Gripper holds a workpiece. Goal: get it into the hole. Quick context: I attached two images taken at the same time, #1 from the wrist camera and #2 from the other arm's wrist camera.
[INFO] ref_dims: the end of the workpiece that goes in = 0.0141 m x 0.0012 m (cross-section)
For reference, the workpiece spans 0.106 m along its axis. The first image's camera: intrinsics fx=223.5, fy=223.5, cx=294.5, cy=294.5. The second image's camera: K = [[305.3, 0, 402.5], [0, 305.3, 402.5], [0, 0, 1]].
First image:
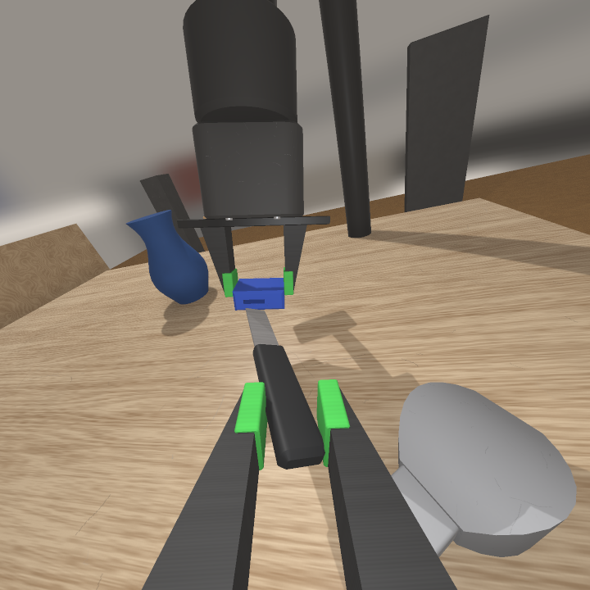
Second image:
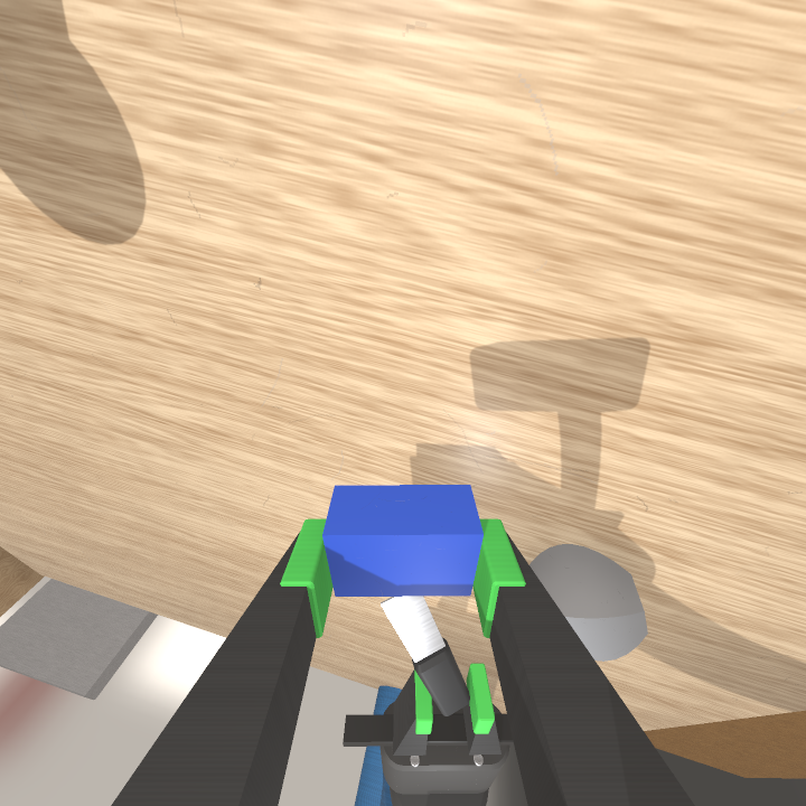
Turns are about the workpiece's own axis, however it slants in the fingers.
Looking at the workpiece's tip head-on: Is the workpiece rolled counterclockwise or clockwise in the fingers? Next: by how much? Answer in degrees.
counterclockwise, 18 degrees
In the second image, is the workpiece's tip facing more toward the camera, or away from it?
toward
